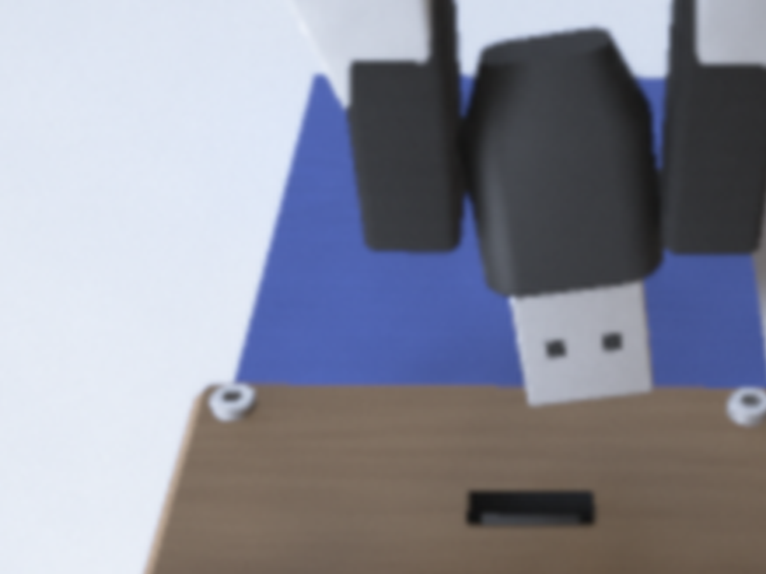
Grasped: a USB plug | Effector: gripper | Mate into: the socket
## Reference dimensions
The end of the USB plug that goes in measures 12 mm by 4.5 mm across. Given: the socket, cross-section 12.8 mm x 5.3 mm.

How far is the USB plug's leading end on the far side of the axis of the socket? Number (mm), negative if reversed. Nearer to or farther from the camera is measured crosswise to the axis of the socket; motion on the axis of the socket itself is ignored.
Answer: 8.2

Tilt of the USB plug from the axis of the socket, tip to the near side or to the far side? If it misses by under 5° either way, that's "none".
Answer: near side

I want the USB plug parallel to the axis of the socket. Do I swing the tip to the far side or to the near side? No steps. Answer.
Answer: far side
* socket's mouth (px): [530, 508]
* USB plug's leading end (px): [591, 387]
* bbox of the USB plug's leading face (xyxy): [529, 369, 653, 407]
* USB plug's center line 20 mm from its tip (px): [562, 180]
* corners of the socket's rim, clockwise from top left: [467, 489], [595, 490], [595, 527], [464, 526]
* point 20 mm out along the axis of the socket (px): [527, 335]
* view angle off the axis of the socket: 46.5°
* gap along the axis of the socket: 8.2 mm
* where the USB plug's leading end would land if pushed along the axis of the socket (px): [589, 453]
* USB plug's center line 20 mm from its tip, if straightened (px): [597, 194]
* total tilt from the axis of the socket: 11.9°
